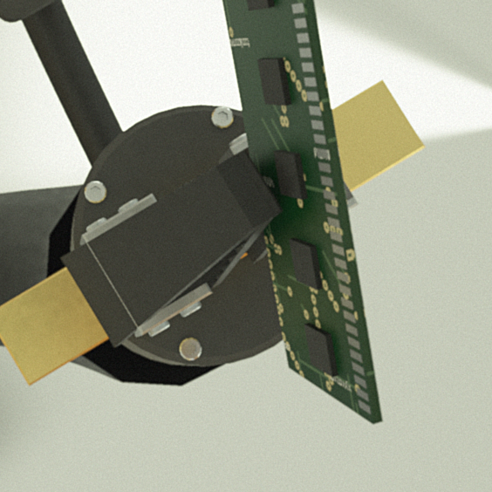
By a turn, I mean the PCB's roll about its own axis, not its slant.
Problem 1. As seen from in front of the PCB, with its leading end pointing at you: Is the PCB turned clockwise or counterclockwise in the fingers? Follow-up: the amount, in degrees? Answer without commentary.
17° clockwise

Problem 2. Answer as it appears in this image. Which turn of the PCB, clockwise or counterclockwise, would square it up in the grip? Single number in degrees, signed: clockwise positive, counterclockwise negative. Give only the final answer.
-17

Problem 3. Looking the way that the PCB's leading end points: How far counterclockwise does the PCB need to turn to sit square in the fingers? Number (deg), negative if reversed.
-17

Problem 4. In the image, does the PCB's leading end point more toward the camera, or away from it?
Toward

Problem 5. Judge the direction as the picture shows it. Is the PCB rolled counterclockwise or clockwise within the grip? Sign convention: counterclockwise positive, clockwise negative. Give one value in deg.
-17
